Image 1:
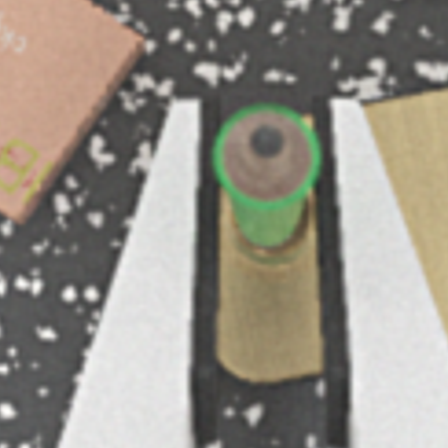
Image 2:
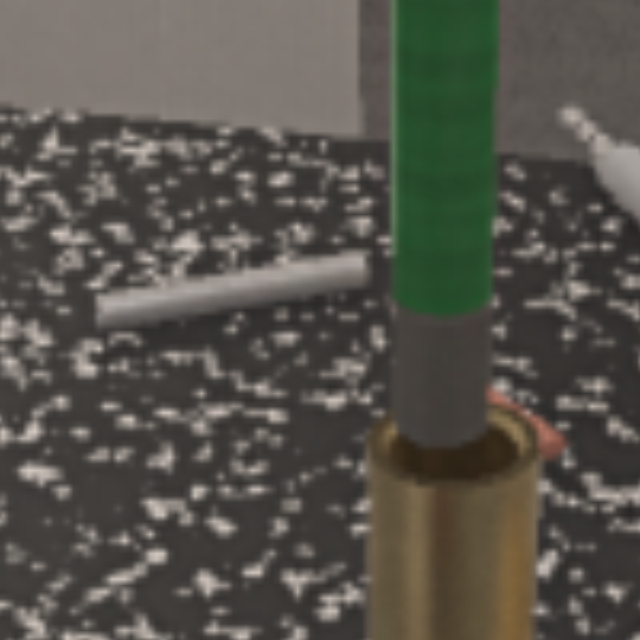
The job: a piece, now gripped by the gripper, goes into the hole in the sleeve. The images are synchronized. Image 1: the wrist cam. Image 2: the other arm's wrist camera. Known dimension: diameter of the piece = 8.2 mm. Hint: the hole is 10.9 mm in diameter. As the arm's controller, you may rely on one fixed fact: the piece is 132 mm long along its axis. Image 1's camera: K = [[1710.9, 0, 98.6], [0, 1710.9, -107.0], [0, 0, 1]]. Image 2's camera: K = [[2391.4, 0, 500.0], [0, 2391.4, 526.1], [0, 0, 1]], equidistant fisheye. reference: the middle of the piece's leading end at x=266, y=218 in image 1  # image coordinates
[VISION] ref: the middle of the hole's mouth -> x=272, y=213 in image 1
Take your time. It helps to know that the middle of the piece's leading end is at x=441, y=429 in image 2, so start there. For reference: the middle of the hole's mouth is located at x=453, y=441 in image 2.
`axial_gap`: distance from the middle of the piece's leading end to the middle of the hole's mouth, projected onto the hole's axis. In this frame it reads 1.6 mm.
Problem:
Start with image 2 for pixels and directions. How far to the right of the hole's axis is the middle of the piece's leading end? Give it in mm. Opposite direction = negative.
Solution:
-1.1
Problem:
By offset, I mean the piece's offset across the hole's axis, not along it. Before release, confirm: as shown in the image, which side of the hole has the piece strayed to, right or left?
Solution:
Left
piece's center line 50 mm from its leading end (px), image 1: x=266, y=200
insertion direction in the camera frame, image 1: [0.10, 0.23, 0.97]
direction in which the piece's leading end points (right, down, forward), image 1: [0.09, 0.23, 0.97]
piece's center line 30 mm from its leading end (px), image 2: x=444, y=101
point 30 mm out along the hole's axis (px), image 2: x=457, y=116
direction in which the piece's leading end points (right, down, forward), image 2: [-0.02, 0.83, 0.56]
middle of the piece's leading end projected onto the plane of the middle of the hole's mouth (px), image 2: x=441, y=446
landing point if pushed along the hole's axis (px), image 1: x=266, y=219
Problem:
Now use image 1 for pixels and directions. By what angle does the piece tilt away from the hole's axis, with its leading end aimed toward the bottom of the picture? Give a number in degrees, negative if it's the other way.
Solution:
-0.2
